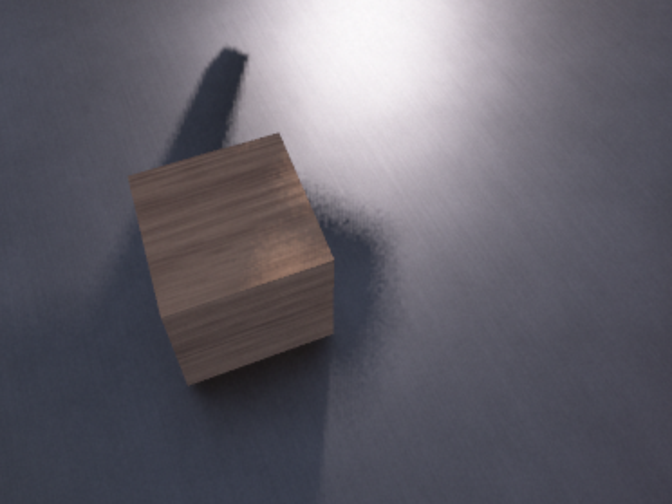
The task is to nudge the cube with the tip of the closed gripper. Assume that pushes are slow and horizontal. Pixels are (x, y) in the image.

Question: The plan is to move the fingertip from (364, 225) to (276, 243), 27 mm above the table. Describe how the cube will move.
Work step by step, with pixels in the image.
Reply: In the image, it goes mostly left.
The center of mass is at (234, 257). Projected to the push's height, it's at (233, 252).
The push's line passes through the center of mass.
Pushing left, through the center of mass, slides it with almost no turn.
Answer: It slides along with almost no turn.
